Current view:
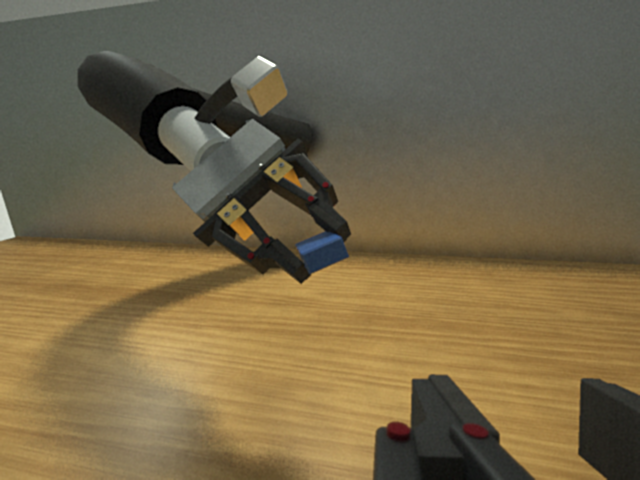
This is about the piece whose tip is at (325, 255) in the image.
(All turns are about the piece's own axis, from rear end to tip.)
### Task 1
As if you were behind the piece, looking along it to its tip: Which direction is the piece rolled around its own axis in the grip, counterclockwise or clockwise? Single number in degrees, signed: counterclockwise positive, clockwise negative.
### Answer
20.2
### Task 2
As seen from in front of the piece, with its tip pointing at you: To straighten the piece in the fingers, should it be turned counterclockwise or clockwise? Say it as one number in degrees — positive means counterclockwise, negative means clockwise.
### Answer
20.2
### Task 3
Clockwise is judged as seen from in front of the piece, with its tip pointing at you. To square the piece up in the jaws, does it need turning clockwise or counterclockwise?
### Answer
counterclockwise
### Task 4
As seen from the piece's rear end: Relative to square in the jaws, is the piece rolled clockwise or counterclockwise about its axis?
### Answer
counterclockwise
